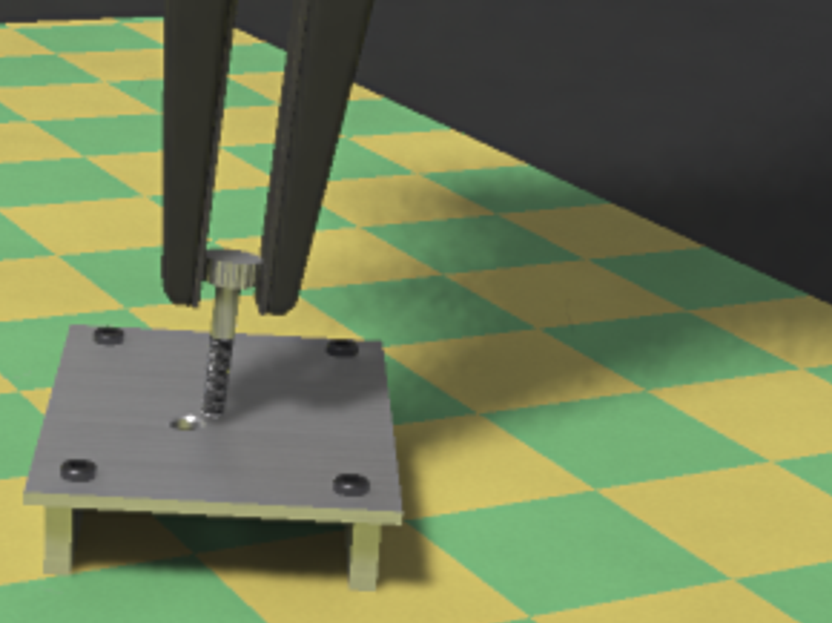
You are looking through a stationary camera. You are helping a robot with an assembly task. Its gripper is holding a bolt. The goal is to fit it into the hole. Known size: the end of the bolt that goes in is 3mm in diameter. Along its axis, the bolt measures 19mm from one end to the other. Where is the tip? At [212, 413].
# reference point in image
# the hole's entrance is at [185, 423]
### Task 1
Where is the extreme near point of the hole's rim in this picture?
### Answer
[185, 429]
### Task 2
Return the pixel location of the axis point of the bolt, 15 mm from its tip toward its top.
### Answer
[227, 290]
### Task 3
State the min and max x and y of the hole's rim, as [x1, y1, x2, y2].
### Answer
[168, 417, 202, 429]
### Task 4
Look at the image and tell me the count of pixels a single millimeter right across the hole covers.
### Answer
8.5
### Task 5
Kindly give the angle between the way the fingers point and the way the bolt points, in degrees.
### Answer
0.0°
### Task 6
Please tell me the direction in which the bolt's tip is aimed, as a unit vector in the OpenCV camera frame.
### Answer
[-0.13, 0.93, 0.33]
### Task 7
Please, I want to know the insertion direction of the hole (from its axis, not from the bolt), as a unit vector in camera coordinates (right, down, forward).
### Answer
[-0.05, 0.92, 0.39]
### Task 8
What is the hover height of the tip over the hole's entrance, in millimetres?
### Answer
1.3 mm
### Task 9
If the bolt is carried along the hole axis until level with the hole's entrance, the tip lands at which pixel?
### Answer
[211, 423]
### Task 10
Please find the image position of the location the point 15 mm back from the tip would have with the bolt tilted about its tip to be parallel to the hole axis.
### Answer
[217, 292]
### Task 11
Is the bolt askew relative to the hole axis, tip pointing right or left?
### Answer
Left
